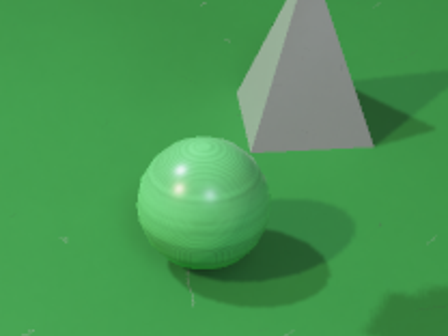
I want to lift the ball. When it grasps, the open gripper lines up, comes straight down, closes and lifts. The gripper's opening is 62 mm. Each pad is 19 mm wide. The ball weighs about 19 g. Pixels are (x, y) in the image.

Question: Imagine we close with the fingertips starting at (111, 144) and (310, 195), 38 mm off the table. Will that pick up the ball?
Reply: No.
